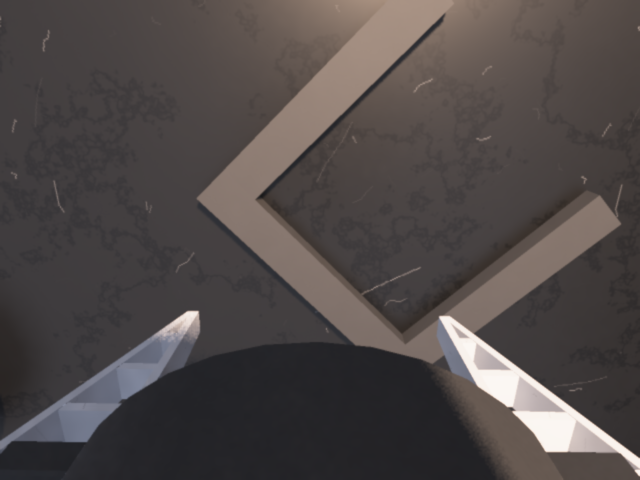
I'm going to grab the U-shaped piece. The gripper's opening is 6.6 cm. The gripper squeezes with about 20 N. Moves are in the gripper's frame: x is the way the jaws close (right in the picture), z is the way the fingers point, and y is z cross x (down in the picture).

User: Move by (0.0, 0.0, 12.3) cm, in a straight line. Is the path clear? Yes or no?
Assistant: No
